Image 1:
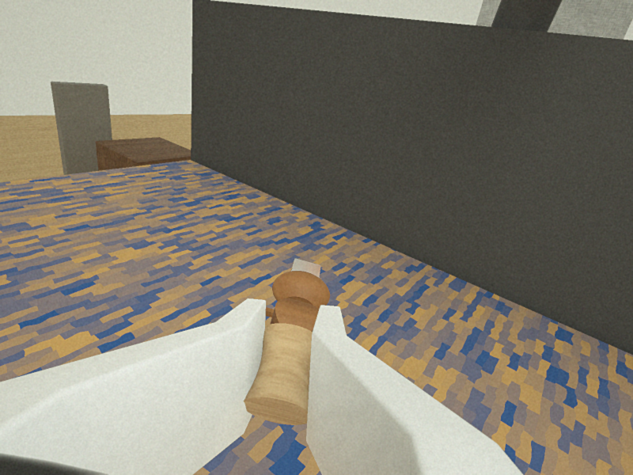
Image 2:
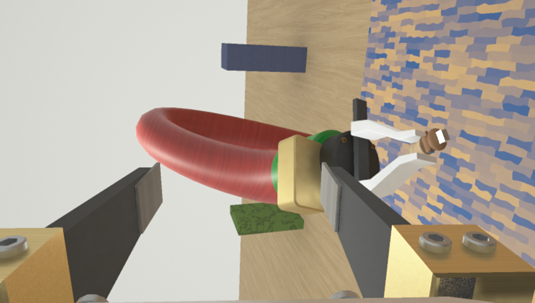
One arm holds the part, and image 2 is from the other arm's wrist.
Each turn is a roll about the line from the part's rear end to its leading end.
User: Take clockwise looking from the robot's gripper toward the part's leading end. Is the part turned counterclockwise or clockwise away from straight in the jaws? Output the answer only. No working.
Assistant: Clockwise

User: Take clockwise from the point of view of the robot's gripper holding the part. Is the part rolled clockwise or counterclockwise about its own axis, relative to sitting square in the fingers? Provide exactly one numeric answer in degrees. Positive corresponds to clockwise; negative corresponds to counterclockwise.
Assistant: 15.2

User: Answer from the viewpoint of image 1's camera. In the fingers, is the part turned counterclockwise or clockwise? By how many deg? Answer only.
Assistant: Clockwise, 15.2°
